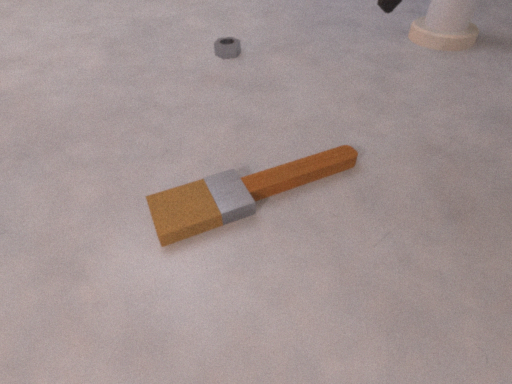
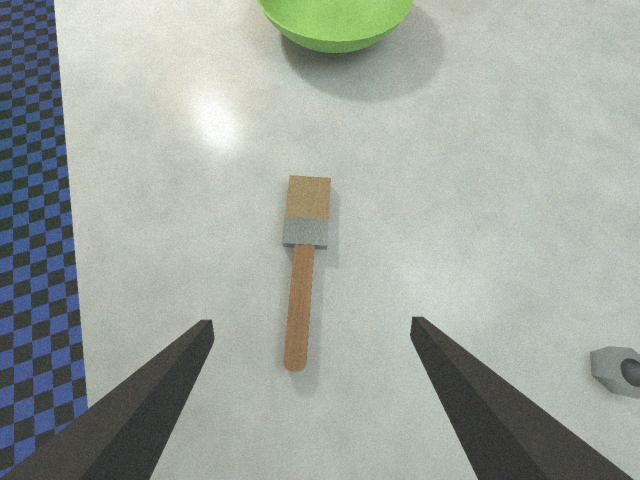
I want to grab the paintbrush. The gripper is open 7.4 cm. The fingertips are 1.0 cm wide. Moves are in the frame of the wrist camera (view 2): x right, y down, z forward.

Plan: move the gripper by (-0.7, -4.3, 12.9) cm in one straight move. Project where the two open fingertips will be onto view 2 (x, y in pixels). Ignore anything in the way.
(267, 228) and (351, 227)

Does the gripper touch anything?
No.

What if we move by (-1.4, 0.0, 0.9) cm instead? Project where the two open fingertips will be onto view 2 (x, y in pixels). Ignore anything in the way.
(189, 321) and (370, 318)

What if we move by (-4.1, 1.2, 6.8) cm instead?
(193, 310) and (310, 309)
